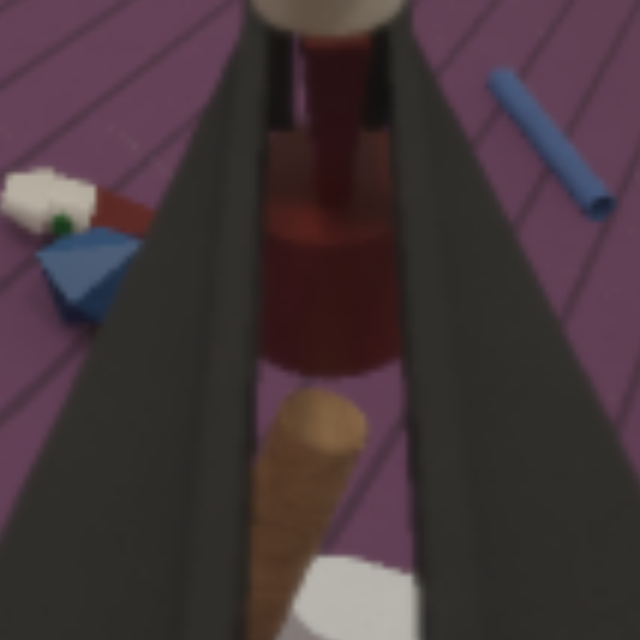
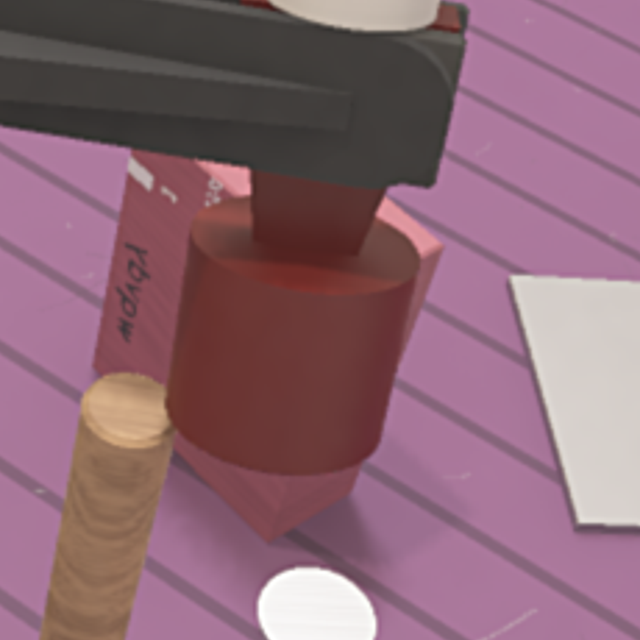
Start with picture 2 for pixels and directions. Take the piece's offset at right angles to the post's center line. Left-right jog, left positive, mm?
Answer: 13.3 mm
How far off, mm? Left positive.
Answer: -13.3 mm
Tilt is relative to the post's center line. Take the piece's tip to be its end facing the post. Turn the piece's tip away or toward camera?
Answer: away
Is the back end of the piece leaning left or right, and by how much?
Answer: Left, 5°
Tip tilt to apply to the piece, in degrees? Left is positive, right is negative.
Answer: +5°
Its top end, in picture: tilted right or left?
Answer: left
